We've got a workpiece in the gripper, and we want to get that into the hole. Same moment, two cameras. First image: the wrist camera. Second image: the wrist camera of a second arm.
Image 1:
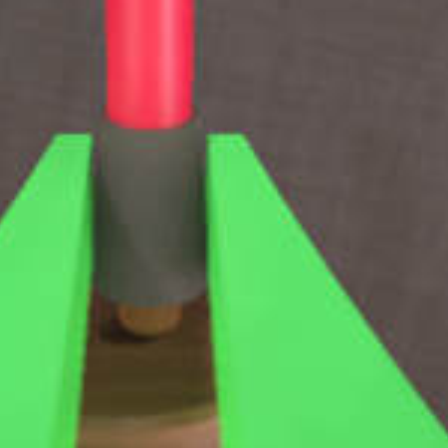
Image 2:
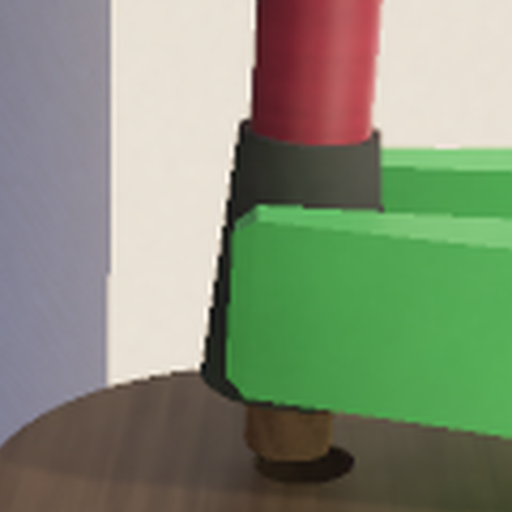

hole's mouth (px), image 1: (130, 327)
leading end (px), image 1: (149, 317)
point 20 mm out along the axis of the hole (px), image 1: (127, 161)
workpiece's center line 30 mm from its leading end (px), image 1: (149, 72)
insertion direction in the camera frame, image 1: [0.01, 0.98, 0.21]
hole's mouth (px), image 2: (303, 462)
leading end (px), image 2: (287, 444)
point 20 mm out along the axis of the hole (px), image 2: (300, 216)
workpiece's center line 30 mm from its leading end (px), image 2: (314, 68)
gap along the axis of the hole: 0.6 mm
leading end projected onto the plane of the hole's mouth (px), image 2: (287, 450)
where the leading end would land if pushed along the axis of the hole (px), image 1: (149, 322)
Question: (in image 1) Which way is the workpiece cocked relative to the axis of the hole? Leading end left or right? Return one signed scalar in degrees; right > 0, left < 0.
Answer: -1
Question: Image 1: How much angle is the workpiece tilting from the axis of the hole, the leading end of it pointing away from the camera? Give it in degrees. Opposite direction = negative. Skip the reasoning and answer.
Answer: 5
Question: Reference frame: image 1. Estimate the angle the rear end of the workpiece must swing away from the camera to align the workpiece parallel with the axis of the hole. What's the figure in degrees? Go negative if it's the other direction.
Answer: 5
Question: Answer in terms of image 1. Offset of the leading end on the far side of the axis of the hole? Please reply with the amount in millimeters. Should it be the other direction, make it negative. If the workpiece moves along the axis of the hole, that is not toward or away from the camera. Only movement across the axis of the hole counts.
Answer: 1.2
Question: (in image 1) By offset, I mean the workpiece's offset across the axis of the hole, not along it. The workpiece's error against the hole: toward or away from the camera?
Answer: Away
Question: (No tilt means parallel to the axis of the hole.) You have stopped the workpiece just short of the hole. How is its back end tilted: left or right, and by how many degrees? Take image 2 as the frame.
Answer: Right, 5°
